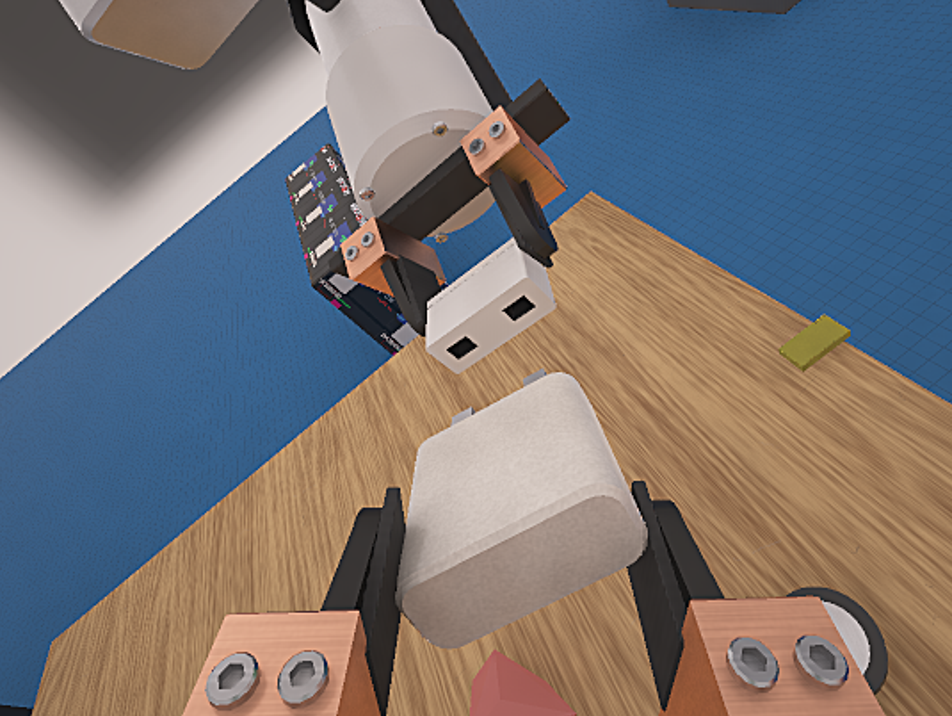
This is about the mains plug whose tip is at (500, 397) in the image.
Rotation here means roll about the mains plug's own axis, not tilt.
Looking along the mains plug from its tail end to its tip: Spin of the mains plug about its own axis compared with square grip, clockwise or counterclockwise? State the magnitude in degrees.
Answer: 29° counterclockwise
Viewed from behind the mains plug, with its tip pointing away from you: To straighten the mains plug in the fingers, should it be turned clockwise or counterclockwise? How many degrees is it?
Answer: 29° clockwise
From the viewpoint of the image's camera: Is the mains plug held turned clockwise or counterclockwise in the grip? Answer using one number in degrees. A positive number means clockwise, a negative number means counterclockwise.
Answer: -29
